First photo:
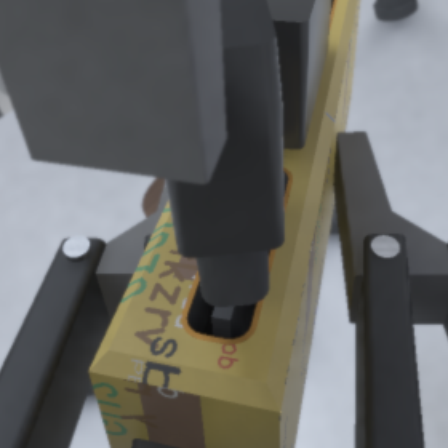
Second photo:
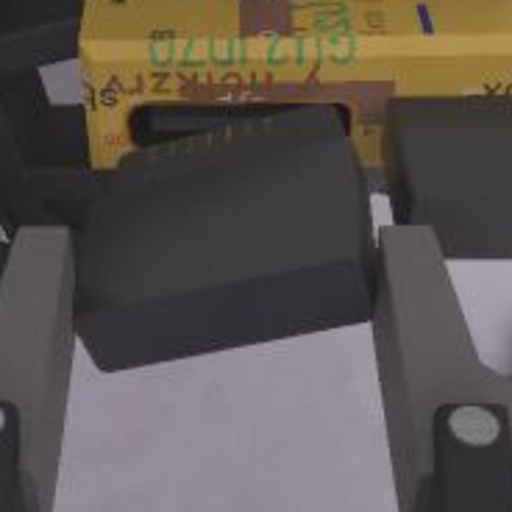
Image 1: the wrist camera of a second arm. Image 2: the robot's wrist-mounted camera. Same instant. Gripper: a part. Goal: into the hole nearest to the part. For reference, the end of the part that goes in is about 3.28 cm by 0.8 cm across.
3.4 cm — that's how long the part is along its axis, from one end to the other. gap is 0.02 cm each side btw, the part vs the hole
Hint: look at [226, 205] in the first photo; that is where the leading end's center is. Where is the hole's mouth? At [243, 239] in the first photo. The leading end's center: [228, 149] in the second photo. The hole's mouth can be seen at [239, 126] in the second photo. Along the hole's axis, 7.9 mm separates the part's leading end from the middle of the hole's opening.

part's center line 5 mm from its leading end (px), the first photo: [224, 177]
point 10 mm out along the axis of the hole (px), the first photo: [242, 186]
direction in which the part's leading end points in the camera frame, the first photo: [0.07, 0.79, 0.61]
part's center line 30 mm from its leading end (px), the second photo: [221, 294]
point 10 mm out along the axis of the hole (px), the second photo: [240, 168]
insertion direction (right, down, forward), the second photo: [0.05, -0.66, 0.75]
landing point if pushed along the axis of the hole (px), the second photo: [228, 117]
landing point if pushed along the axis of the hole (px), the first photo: [228, 246]
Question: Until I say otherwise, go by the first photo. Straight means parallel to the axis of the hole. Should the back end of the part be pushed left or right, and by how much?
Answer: Right, 2°
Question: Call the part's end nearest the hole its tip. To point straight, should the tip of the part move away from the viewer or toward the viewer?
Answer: toward
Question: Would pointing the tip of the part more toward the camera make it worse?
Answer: No
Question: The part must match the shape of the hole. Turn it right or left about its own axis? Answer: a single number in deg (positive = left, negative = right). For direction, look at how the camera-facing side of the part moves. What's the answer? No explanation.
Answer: 18
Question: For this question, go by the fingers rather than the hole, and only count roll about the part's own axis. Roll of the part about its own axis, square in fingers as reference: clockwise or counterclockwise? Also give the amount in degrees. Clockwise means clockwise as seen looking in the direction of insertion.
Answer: counterclockwise, 18°
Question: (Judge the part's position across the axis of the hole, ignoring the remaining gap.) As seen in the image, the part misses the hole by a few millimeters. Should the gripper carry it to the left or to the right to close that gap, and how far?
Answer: To the right, 2 mm
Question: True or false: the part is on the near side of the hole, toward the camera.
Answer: True
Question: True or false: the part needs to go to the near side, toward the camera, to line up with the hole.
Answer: False
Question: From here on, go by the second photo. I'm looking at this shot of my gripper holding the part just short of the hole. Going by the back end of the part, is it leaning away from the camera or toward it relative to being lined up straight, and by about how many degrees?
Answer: Toward the camera, 2°
